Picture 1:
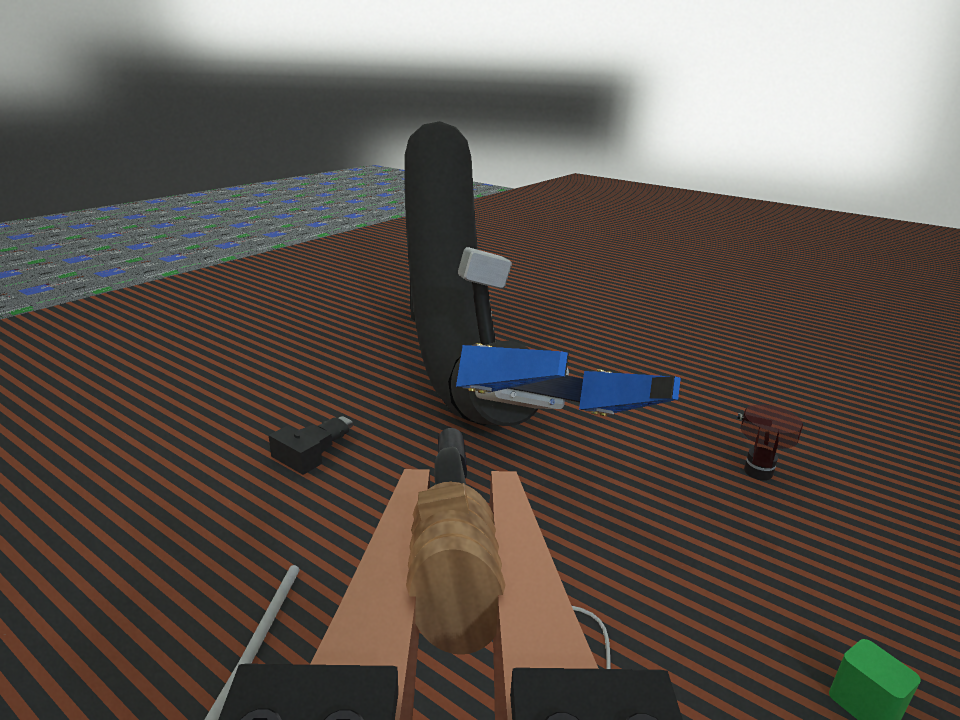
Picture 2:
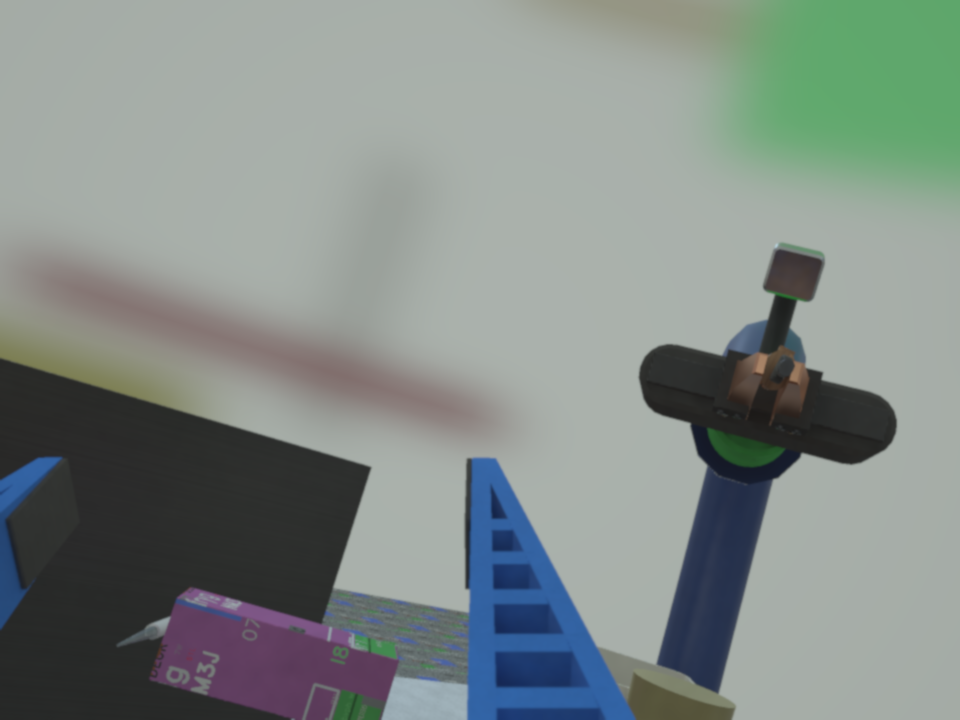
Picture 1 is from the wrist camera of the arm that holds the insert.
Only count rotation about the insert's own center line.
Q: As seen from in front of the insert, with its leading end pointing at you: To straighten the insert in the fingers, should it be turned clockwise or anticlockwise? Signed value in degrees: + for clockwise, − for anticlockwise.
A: -12

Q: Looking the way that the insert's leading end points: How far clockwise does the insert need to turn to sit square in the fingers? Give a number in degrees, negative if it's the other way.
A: +12
